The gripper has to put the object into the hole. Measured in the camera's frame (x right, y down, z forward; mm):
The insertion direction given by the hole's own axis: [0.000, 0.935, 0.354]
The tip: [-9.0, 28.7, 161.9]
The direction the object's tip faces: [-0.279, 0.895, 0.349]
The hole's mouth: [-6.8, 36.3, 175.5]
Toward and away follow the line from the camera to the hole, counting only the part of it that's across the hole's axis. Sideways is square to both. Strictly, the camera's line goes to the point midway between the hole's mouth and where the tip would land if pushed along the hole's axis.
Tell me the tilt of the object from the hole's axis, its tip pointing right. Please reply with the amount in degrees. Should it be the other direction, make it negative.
-16
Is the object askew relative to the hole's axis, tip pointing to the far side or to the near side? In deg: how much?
far side, 1 degree
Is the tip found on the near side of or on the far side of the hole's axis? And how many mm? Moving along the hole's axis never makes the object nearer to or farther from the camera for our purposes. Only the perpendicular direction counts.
near side, 10 mm
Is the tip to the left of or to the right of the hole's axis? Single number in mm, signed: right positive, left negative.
-3
